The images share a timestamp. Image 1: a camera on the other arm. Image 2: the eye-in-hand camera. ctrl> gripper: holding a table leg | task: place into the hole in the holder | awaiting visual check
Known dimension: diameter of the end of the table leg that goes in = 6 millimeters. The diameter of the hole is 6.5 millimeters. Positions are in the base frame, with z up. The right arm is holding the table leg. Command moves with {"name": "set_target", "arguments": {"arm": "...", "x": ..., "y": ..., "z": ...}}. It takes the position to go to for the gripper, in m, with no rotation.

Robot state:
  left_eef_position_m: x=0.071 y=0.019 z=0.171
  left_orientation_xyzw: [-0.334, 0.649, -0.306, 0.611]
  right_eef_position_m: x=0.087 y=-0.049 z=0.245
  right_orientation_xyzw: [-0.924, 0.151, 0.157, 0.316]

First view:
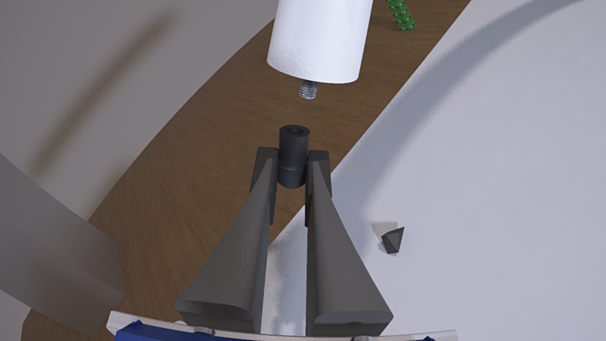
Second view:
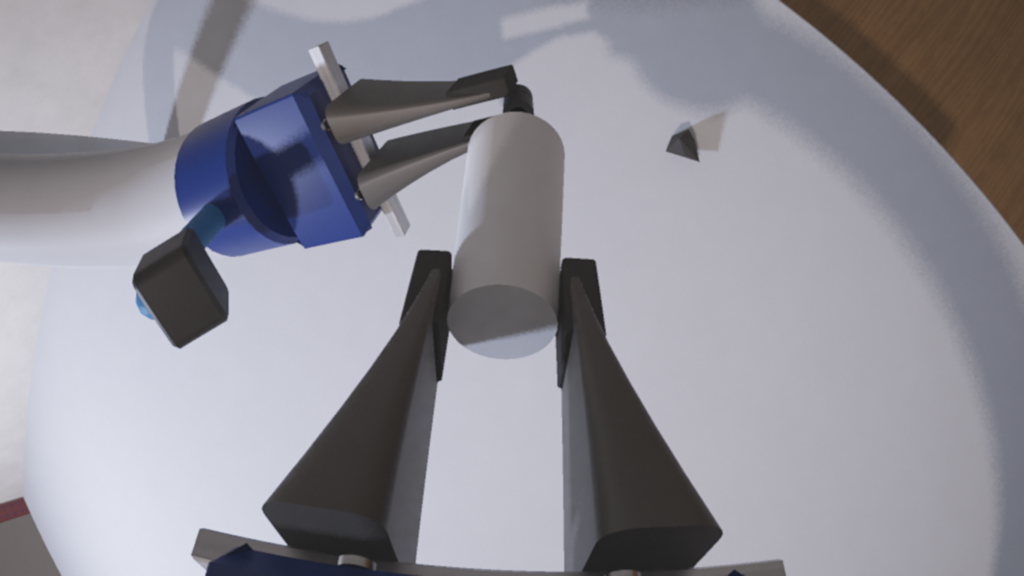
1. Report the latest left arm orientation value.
[-0.334, 0.649, -0.306, 0.611]
